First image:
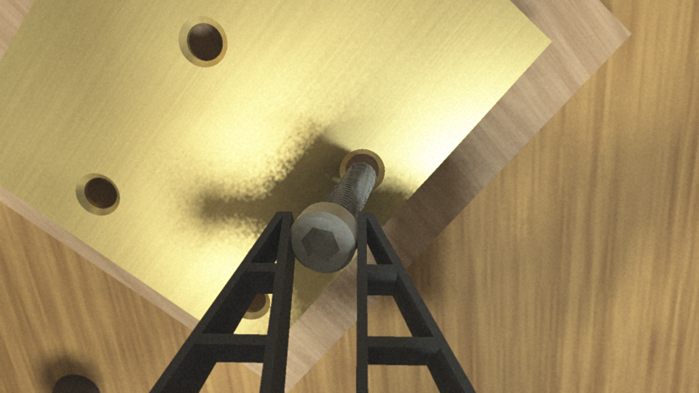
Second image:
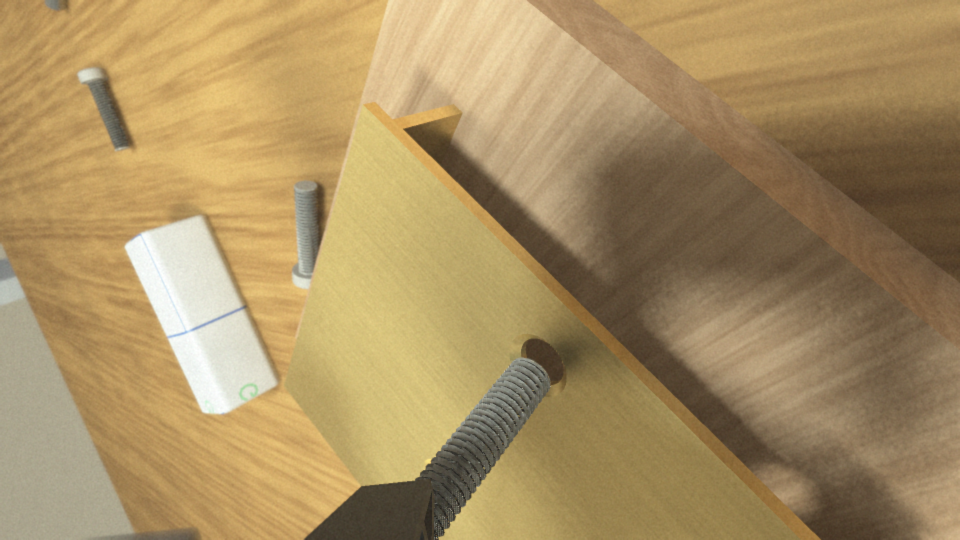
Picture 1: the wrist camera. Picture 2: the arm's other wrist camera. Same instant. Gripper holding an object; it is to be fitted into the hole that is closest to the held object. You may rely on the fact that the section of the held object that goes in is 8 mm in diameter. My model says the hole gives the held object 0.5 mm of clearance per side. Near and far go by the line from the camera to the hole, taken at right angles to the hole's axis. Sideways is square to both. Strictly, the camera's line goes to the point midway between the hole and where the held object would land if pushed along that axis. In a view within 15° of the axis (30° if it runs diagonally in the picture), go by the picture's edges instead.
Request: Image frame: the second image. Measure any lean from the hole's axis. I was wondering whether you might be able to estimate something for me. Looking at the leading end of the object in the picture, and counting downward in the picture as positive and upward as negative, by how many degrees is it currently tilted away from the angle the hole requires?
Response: -11°
